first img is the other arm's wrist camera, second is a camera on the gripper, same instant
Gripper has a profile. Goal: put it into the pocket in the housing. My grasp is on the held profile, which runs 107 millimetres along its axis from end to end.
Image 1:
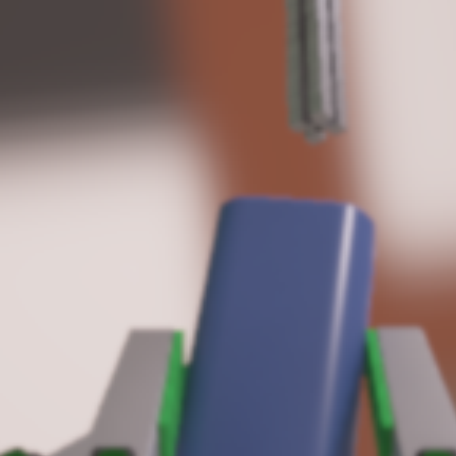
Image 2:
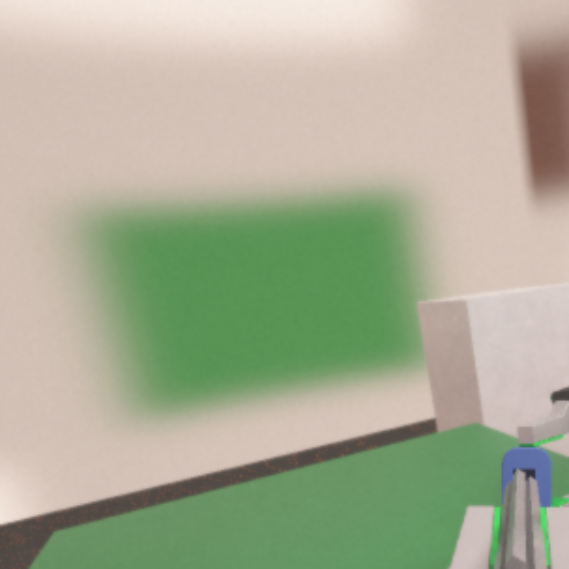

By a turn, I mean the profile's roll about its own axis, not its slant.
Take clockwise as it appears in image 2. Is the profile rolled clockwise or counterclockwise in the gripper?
clockwise
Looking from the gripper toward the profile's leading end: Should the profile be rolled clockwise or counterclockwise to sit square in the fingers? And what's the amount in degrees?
counterclockwise, 32°
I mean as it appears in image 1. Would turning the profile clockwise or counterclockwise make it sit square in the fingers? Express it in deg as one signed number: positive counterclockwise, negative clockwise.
-32
